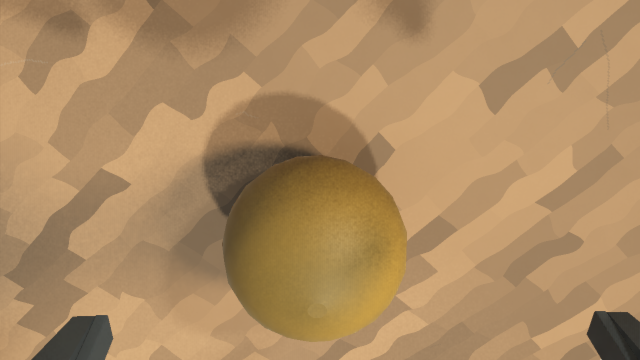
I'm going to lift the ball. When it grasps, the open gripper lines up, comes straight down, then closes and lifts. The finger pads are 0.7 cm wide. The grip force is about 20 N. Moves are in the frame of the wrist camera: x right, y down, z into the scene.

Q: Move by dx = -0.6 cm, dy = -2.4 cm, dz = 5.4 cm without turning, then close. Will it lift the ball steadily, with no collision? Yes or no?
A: No
